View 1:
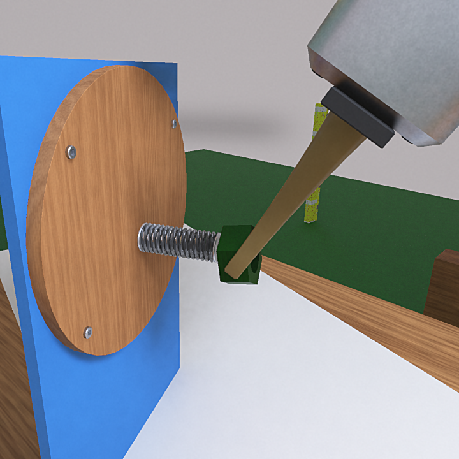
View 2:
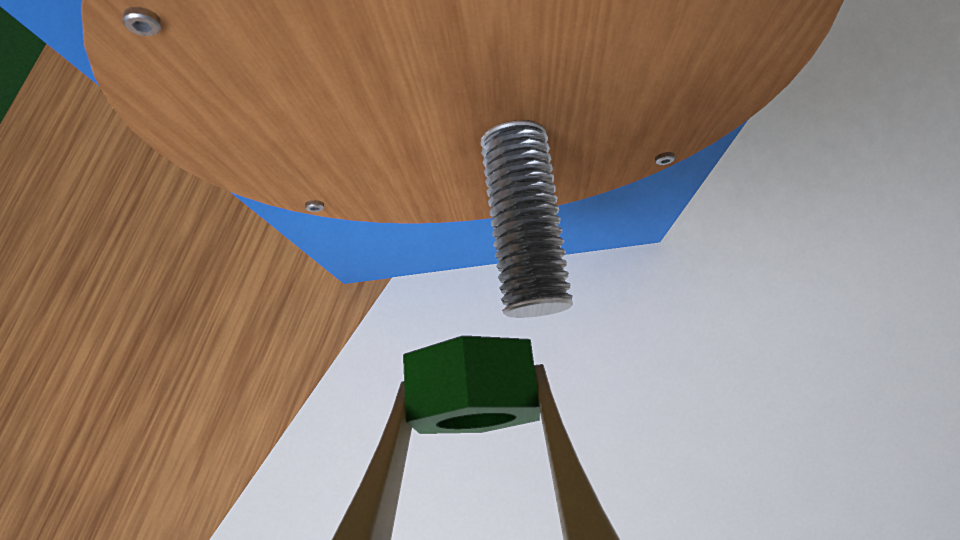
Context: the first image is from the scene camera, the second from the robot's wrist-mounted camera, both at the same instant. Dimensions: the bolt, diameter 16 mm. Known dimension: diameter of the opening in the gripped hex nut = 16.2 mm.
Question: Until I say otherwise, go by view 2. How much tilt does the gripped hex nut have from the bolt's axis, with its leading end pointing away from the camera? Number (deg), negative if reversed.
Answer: 9
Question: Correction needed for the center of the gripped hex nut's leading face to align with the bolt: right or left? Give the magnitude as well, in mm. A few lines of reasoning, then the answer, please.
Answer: Leading end at (470, 355), bolt at (538, 310)
Gap along the axis ≈ 8.4 mm
Pushed straight on, it lands at (465, 316)
Its miss has a component of 72.6 px left
Scale that way ≈ 4.64 px/mm
Offset = 72.6 / 4.64 = 15.6 mm
Answer: right, 15.6 mm
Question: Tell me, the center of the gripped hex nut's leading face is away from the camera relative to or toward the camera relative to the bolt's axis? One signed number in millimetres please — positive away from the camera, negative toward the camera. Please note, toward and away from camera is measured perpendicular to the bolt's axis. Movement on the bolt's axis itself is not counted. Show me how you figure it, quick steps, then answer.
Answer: View 2: leading end at (470, 355), bolt at (538, 310)
View 1: leading end at (226, 255), bolt at (219, 247)
Let g be the gap along the axis, d the offset away from view 2's camera, and s the offset to the right in view 2
s ≈ -15.7 mm
In view 2 it looks 7.5 mm out along the axis: 0.98 g + 0.19 d + 0.01 s = 7.5
In view 1 it looks 3.0 mm across the axis (down is positive): 0.92 d - 0.39 s = 3.0
Solving: g = 8.5 mm, d = -3.4 mm
Answer: -3.4
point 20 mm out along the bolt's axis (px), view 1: (257, 253)
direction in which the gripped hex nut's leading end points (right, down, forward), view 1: [-0.95, 0.01, 0.31]
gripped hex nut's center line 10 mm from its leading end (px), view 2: (474, 403)
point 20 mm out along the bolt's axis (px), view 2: (551, 403)
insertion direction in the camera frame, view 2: [-0.11, -0.96, 0.26]
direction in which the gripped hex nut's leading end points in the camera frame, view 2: [-0.09, -0.91, 0.41]
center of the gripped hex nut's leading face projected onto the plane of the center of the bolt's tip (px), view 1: (209, 252)
